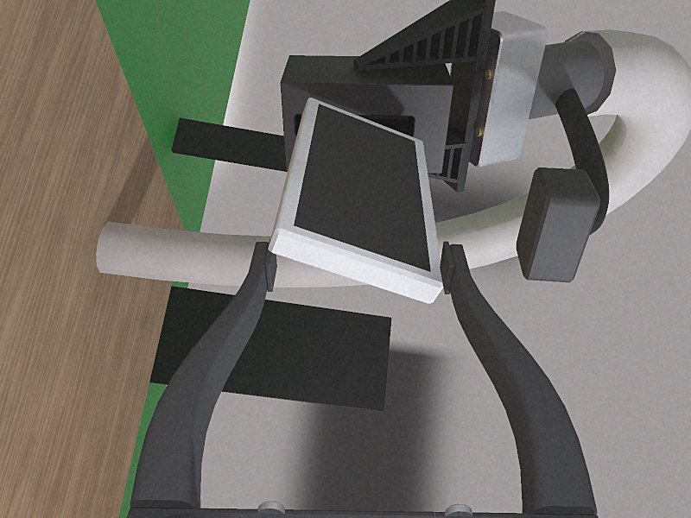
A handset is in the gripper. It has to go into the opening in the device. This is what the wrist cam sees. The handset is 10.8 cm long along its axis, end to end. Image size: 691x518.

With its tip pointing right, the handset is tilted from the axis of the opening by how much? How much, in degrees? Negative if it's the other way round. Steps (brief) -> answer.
Tip at (363, 127)
50 mm back along its center line: (361, 180)
If it were straight, that would be at (364, 178)
The difference has a component of 2.8 px left
At about 2.41 px/mm, that's 2.8 / 2.41 = 1.2 mm
Its back end leans asin(1.2 / 50) = 1° that way, so its tip points right
=> 1
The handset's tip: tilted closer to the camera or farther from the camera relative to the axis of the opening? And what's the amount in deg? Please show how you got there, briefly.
If it were straight, the handset would be seen about 24° from end-on
It's seen about 25° from end-on
Its back end leans 25 - 24 = 1° farther from the camera, so its tip points closer to the camera
=> closer, 1°
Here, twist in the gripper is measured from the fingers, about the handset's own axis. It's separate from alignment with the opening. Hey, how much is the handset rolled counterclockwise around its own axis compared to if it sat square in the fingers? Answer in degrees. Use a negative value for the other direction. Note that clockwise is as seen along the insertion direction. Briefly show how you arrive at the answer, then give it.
Across its tip, its midline runs from (308, 106) to (416, 148)
Square in the fingers, that would run from (305, 126) to (422, 129)
So it's rolled about 21° clockwise
=> -21
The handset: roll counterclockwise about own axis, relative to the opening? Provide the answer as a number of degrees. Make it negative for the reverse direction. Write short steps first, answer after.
Across its tip, its midline runs from (308, 106) to (416, 148)
Matched to the opening, that would run from (305, 126) to (422, 129)
So it's rolled about 21° clockwise
=> -21
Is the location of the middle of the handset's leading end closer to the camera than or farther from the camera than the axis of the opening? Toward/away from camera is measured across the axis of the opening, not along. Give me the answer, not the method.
closer
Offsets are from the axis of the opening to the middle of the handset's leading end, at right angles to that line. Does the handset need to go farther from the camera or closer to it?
Farther from the camera, by 5.2 mm.
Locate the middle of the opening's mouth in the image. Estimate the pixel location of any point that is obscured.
(354, 126)
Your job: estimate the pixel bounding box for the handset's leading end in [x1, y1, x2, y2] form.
[305, 99, 420, 154]
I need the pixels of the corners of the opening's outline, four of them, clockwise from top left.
(293, 114), (414, 116), (412, 138), (294, 136)
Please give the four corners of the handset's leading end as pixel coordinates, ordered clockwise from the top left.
(310, 99), (420, 141), (413, 154), (305, 113)
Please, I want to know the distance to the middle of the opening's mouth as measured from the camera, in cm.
28.3 cm
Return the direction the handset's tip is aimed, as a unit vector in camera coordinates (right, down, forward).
[0.04, -0.63, 0.78]
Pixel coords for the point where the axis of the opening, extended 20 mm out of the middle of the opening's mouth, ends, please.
(353, 143)
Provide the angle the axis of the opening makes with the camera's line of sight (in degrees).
24°
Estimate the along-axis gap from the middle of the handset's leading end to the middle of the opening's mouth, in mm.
13.2 mm
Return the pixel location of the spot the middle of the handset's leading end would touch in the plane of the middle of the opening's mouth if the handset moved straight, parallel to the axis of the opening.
(363, 117)
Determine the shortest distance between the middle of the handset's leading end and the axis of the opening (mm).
7.0 mm
